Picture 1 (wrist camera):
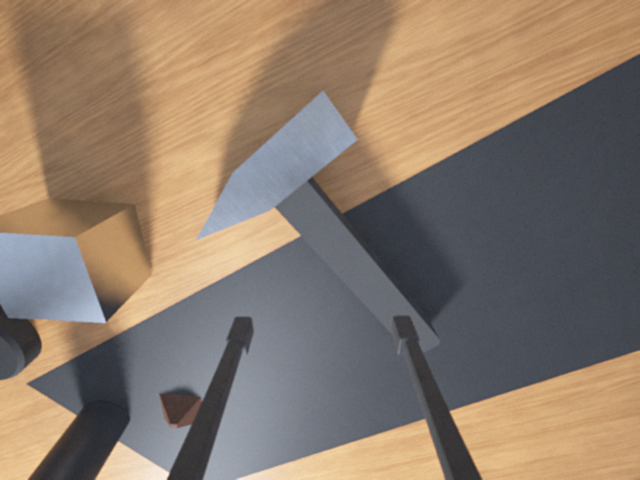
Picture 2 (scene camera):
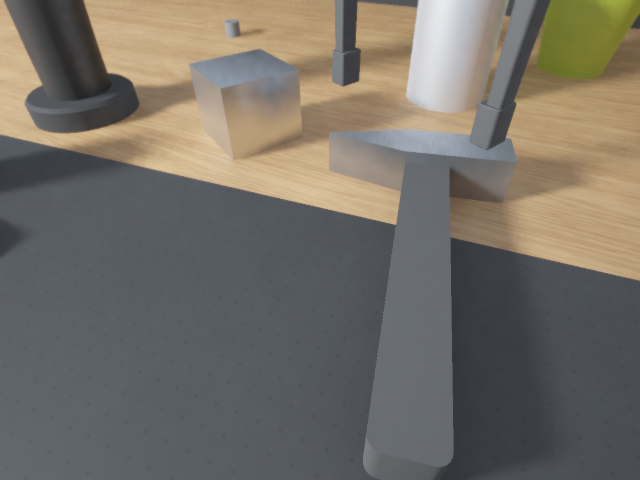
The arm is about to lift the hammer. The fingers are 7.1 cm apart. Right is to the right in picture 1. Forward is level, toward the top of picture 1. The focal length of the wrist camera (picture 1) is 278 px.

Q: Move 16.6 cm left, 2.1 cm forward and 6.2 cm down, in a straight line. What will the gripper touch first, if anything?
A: The steel block
